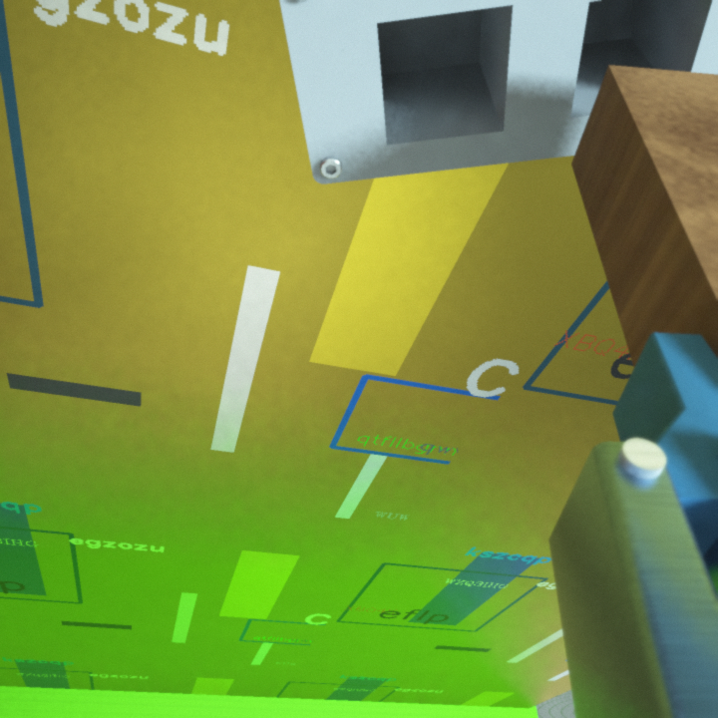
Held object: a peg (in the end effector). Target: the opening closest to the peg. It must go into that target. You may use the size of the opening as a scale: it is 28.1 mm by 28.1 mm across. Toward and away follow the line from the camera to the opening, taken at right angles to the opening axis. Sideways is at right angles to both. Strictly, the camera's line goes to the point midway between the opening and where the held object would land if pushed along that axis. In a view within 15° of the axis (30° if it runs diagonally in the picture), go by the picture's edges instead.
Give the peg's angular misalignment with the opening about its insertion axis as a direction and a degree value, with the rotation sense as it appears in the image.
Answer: clockwise 10 deg

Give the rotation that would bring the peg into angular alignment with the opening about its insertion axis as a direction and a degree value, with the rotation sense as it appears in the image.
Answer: anticlockwise 10 deg

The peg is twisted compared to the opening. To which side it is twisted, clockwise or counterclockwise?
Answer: Clockwise

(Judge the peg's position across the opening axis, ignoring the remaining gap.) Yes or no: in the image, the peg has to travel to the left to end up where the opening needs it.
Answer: No

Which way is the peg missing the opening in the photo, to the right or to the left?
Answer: It's missing it to the left.

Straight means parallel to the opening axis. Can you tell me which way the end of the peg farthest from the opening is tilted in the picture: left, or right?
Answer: Left

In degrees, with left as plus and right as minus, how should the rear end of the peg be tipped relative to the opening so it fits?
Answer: -4°

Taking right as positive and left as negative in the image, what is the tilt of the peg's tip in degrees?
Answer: 4°

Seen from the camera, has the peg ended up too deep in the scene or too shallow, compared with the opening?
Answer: Too deep

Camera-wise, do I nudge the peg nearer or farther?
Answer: nearer

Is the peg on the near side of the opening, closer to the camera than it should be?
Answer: No
